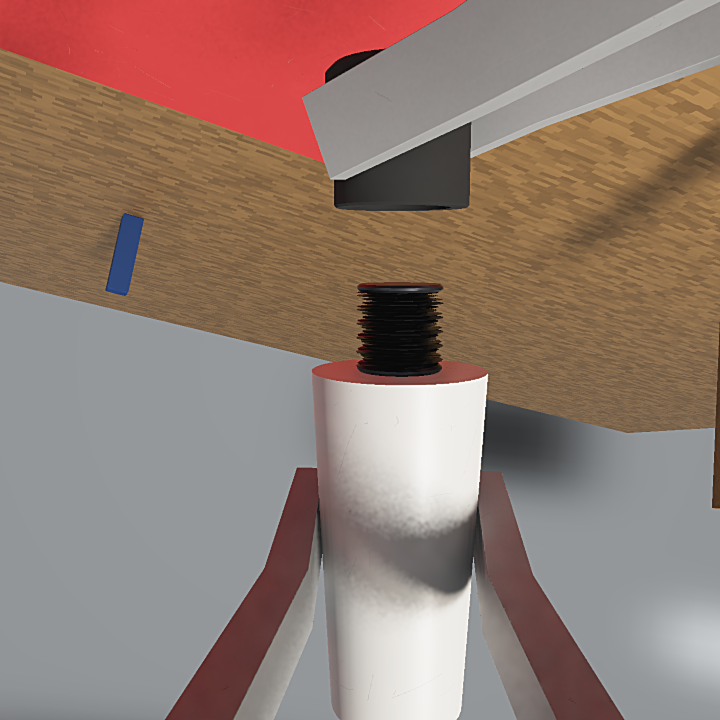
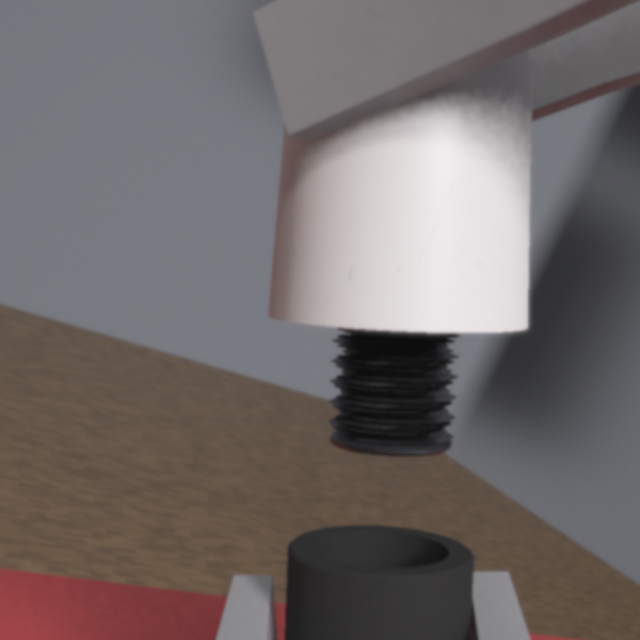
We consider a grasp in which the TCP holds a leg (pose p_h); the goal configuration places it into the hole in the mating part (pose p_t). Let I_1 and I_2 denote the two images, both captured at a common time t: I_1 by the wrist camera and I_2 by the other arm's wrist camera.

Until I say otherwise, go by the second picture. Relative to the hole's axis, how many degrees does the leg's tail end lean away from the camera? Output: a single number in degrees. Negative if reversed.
0
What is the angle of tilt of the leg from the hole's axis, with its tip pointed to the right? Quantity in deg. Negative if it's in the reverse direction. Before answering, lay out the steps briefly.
Tip at [390, 445]
30 mm back along its center line: [402, 202]
If it were straight, that would be at [402, 202]
The difference has a component of 0.1 px to the right
At about 8.28 px/mm, that's 0.1 / 8.28 = 0.0 mm
Its tail end leans asin(0.0 / 30) = 0° that way
So: 0
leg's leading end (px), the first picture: [400, 283]
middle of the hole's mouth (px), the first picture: [401, 207]
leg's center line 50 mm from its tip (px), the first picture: [397, 551]
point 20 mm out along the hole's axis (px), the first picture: [400, 320]
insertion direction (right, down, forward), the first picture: [0.00, -0.99, -0.14]
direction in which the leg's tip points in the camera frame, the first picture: [0.00, -0.99, -0.14]
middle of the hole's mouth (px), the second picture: [380, 548]
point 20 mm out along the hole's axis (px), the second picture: [388, 392]
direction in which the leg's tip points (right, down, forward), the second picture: [-0.04, 0.99, 0.16]
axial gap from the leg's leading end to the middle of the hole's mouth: 13.3 mm
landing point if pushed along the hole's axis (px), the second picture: [385, 548]
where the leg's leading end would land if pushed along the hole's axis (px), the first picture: [400, 207]
